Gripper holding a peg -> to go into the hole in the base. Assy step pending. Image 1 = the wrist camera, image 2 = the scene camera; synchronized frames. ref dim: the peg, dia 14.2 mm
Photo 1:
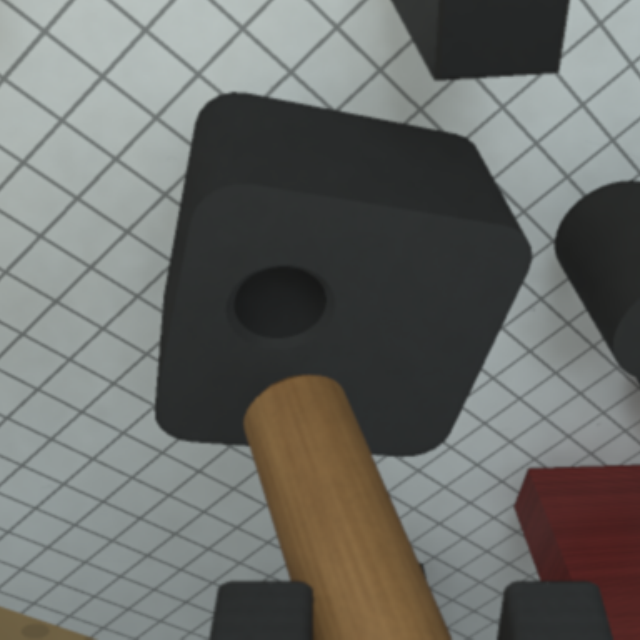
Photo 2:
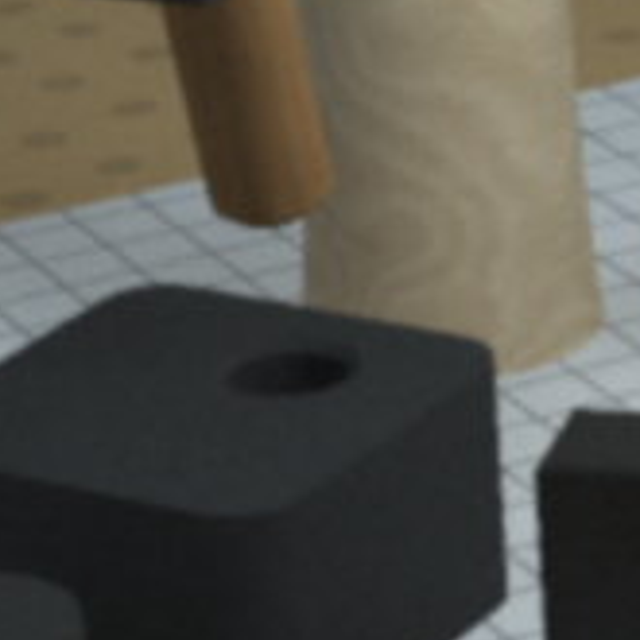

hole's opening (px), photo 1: (281, 308)
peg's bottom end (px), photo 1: (291, 401)
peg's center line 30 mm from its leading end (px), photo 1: (366, 605)
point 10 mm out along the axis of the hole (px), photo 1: (285, 352)
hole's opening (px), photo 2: (287, 366)
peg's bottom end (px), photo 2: (275, 204)
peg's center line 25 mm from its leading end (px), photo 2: (228, 13)
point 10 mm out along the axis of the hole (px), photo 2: (280, 286)
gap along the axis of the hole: 20.0 mm
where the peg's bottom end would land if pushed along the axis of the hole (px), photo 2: (287, 367)
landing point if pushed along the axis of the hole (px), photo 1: (281, 308)

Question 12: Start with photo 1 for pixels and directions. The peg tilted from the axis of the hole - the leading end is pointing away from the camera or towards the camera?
towards

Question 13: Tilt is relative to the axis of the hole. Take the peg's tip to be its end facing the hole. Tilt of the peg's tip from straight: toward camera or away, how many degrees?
Toward, 5°

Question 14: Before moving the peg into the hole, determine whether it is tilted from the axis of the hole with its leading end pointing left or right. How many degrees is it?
left, 11°

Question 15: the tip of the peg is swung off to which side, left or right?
left

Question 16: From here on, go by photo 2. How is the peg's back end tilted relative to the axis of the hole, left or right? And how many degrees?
left, 8°
